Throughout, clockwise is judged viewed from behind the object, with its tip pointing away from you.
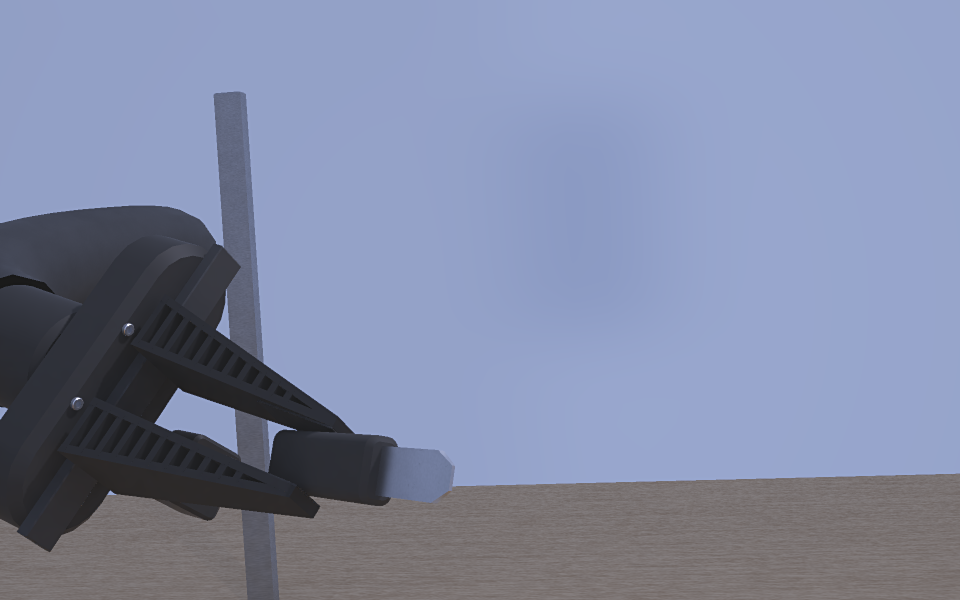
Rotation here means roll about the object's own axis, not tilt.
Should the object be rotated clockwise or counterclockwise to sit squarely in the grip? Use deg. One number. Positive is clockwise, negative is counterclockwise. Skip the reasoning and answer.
-24
